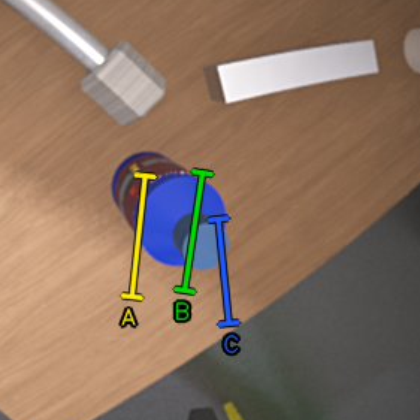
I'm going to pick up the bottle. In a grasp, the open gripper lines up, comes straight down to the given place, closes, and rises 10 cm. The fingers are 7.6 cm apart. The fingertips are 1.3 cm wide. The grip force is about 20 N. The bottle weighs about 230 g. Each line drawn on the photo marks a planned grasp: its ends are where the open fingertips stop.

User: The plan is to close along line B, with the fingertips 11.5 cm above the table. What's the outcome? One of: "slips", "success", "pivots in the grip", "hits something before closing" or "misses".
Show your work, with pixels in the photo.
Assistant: Open fingertips: [184, 290] and [202, 172]
Way in: clear.
The fingers overlap it by 2.3 cm from their tips.
Width at the pads: 2.8 cm
Once gripped, the pads press on it about 20° from head-on.
Weight: about 230 g
Center of mass: [166, 205], 0.1 cm horizontally from the middle of where it's gripped
The pads can hold that.
Answer: success
